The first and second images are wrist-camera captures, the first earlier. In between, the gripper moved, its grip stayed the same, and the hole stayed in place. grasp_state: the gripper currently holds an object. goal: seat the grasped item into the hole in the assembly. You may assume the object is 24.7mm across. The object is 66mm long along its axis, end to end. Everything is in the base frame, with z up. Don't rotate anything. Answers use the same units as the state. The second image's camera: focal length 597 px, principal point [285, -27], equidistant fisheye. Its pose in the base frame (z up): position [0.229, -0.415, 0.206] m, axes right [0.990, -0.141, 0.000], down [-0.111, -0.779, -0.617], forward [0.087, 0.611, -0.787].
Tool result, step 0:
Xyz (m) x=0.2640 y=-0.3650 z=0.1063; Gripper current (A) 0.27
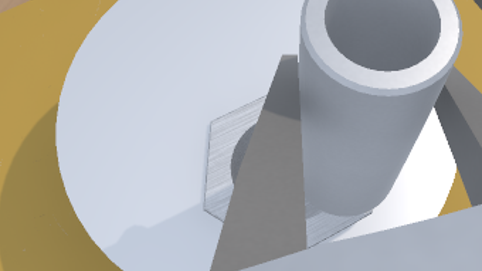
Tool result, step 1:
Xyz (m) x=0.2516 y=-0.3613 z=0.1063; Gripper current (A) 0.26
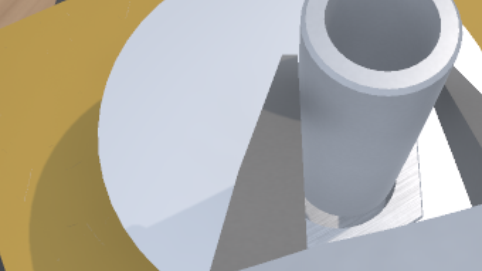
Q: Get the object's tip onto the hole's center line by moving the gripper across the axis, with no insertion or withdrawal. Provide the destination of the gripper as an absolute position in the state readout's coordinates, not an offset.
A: x=0.2509 y=-0.3599 z=0.1063
